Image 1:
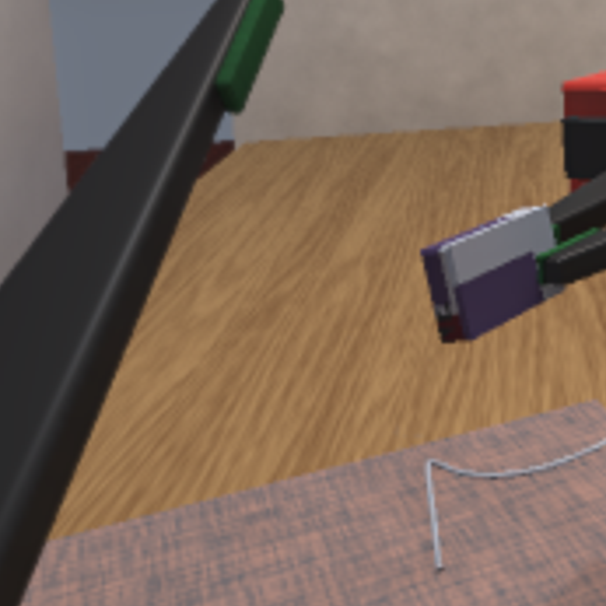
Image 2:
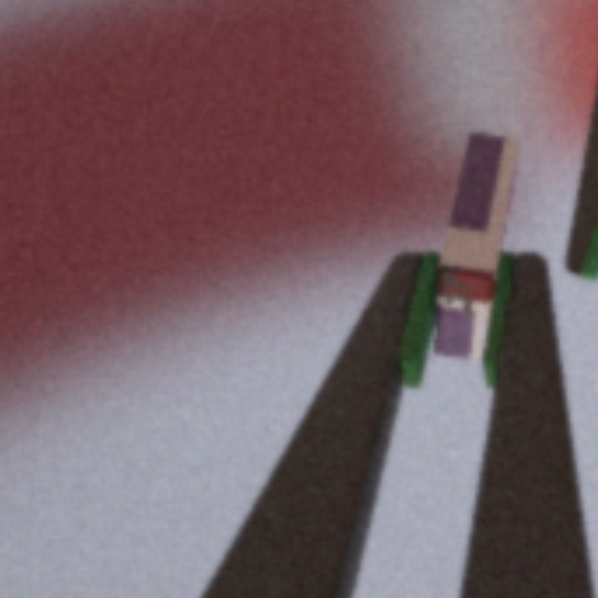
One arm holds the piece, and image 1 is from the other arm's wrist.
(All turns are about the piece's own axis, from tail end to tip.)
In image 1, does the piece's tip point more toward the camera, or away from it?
toward
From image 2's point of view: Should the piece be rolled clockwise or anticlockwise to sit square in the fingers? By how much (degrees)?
anticlockwise, 11 deg
